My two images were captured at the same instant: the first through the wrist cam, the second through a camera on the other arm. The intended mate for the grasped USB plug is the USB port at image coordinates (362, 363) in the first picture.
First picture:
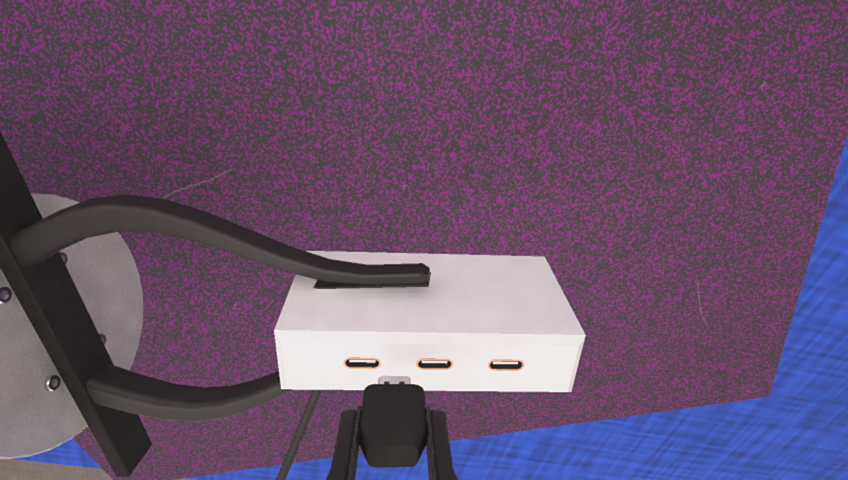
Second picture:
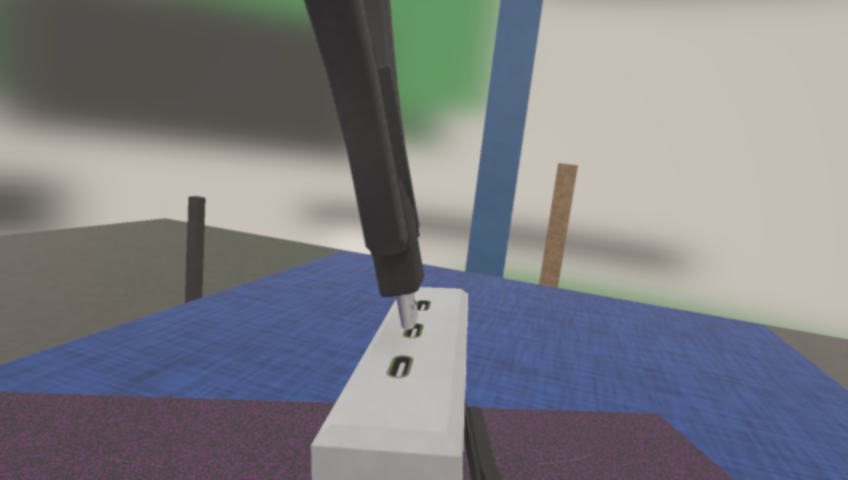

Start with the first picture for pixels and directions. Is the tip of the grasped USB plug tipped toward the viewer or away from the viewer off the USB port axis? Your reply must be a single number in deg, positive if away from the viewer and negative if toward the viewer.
11

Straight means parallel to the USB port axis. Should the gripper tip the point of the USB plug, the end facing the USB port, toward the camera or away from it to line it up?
Toward the camera

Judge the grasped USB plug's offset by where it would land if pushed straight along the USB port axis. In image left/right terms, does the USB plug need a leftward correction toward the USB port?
Yes

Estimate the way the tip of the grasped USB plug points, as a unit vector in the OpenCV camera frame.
[-0.05, -0.28, 0.96]

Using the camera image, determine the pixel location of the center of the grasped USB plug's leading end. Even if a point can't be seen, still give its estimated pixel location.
(394, 379)

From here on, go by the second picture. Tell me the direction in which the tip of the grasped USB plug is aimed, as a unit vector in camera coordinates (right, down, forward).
[0.17, 0.98, 0.13]

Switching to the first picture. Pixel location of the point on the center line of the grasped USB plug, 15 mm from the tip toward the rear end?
(393, 417)

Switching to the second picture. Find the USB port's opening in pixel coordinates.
(400, 366)

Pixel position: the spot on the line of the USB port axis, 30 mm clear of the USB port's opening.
(402, 193)

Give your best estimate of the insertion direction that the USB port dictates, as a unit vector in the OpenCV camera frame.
[-0.02, 0.99, 0.15]

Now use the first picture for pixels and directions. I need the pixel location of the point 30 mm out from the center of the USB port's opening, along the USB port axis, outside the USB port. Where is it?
(350, 465)

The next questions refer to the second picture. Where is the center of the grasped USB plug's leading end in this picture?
(410, 322)

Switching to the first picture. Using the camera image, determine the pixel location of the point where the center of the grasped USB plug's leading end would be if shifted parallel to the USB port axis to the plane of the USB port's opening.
(394, 365)

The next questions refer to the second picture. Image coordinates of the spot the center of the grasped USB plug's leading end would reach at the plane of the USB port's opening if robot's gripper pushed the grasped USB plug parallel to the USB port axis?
(410, 348)

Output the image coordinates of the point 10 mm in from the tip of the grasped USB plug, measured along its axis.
(401, 271)

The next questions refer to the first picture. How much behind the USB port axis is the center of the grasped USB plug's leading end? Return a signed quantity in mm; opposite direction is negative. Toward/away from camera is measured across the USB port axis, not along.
0.1

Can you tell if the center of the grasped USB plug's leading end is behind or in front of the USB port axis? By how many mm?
0.1 mm behind

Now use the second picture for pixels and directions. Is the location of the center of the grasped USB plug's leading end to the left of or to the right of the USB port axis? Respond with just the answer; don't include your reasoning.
Right

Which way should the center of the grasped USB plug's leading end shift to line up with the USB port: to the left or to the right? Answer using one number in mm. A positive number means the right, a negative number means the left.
-1.7
